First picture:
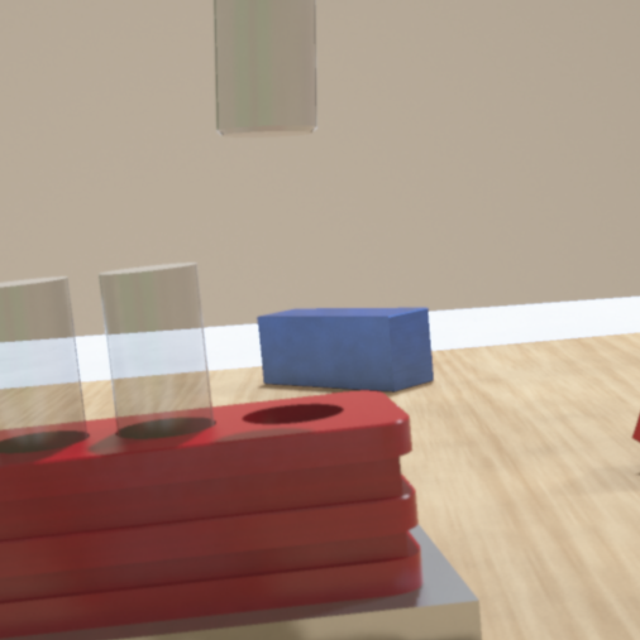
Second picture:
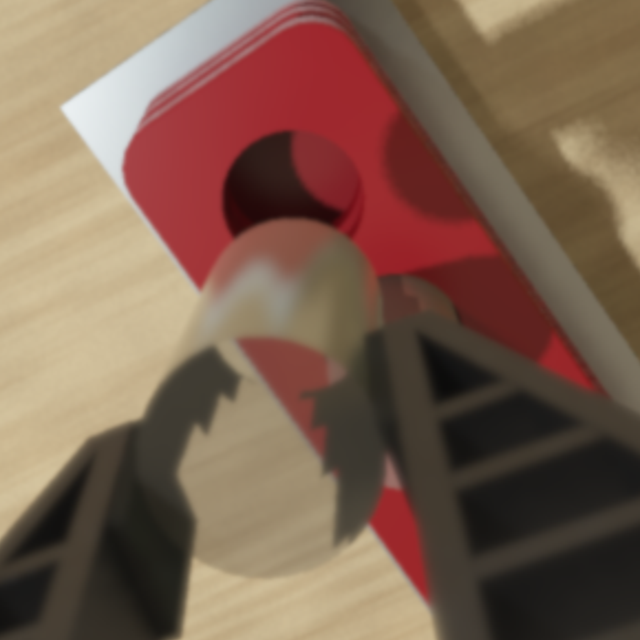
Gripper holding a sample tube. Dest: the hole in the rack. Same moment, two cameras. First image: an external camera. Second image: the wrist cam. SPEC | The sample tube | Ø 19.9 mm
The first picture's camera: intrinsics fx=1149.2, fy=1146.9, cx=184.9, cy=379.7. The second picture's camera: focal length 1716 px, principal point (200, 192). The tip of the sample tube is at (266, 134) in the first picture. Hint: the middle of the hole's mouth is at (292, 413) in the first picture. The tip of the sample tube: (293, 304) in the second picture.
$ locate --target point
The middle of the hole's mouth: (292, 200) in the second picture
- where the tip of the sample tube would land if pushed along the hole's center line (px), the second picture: (292, 198)
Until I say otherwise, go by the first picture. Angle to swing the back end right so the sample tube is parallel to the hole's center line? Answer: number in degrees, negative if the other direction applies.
-4.7
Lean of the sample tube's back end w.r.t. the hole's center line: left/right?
right
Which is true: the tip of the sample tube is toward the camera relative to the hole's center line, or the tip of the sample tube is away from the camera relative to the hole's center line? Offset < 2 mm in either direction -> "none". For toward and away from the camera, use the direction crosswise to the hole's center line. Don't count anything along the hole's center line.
none
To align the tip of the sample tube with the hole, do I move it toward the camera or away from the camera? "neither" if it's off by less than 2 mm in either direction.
neither
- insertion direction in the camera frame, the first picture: [0.11, 0.98, 0.15]
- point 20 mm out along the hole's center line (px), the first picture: (283, 316)
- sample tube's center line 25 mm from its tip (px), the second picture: (282, 356)
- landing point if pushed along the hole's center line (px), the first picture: (293, 413)
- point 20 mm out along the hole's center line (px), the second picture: (293, 232)
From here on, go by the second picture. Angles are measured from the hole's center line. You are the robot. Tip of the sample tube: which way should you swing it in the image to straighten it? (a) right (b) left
b
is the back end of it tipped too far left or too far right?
left
